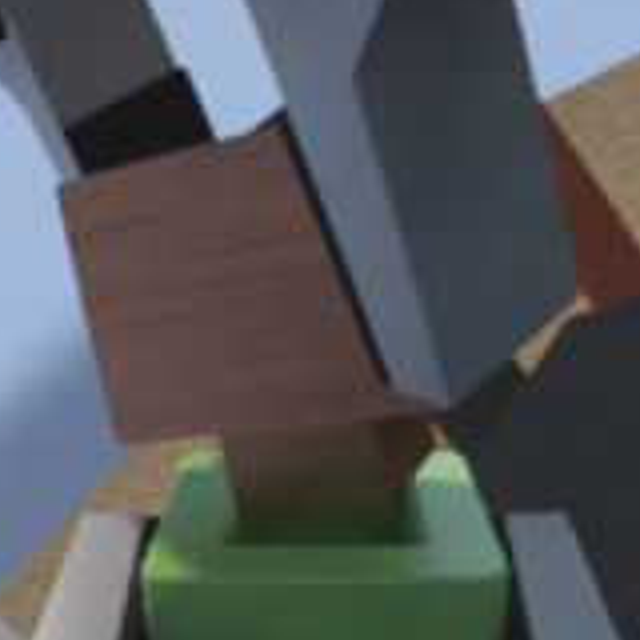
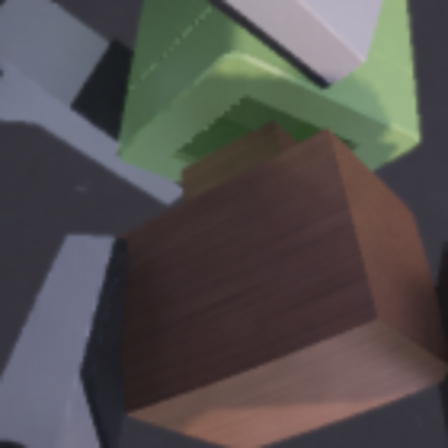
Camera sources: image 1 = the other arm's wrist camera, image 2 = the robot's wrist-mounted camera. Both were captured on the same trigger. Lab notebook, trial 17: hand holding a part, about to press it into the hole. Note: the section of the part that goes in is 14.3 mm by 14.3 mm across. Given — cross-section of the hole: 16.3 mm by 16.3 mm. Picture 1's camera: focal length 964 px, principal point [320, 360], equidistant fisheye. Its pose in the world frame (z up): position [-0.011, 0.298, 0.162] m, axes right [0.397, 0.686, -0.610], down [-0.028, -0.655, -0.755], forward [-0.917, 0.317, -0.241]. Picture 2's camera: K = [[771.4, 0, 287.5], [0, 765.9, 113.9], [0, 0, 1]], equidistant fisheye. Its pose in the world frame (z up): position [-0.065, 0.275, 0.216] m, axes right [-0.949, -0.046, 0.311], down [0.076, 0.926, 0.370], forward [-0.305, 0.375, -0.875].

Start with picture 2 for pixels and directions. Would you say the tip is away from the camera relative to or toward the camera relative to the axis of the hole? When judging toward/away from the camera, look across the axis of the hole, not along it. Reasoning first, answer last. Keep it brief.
Picture 2: tip at [257, 169], hole at [263, 151]
Picture 1: tip at [341, 484], hole at [325, 505]
Let g be the gap along the axis, d the offset away from picture 2's camera, and s the offset to the right in picture 2
s ≈ -0.7 mm
In picture 2 it looks 2.4 mm out along the axis: 0.85 g + 0.52 d = 2.4
In picture 1 it looks 1.5 mm across the axis (right is positive): 0.83 d - 0.56 s = 1.5
Solving: g = 2.0 mm, d = 1.3 mm
=> Away
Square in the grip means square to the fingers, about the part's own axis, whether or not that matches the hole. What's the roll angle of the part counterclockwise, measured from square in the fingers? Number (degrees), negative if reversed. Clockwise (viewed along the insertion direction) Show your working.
Across its tip, its midline runs from [215, 190] to [301, 146]
Square in the fingers, that would run from [205, 175] to [309, 162]
So it's rolled about 32° counterclockwise
=> 32
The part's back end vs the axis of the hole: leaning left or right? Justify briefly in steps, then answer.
Tip at [257, 169]
30 mm back along its center line: [296, 384]
If it were straight, that would be at [247, 397]
The difference has a component of 48.0 px right
At about 9.09 px/mm, that's 48.0 / 9.09 = 5.3 mm
Its back end leans asin(5.3 / 30) = 10° that way, so its tip points left
=> Right
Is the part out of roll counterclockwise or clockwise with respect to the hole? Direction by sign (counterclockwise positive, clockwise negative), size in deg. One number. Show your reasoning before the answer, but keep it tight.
Across its tip, its midline runs from [215, 190] to [301, 146]
Matched to the hole, that would run from [229, 197] to [288, 138]
So it's rolled about 22° clockwise
=> -22
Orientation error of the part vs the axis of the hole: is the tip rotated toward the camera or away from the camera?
Away
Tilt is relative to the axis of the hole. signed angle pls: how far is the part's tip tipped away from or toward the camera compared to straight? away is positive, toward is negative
+8°
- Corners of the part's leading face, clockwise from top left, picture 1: [243, 517], [303, 465], [432, 453], [387, 508]
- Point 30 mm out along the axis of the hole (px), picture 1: [325, 172]
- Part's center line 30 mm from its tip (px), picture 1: [269, 157]
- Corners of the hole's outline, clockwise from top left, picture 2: [177, 155], [247, 100], [352, 145], [277, 192]
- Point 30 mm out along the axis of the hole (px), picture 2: [254, 377]
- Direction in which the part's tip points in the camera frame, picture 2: [-0.16, -0.74, 0.65]
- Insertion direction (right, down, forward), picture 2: [0.02, -0.83, 0.56]
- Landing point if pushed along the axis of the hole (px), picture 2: [258, 156]
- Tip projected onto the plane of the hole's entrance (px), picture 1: [341, 504]
